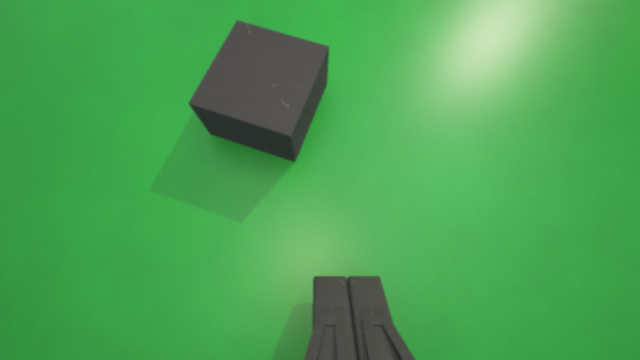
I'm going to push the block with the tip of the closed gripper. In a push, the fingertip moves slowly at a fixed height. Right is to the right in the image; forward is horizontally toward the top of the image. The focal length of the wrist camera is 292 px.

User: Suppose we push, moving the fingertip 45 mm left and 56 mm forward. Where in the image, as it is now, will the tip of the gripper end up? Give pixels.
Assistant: (225, 128)

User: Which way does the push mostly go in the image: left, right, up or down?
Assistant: up

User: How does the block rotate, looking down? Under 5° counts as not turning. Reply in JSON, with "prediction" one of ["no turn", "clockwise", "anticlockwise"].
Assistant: {"prediction": "clockwise"}

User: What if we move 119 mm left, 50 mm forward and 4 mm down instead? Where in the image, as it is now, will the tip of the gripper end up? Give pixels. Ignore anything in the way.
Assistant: (30, 146)
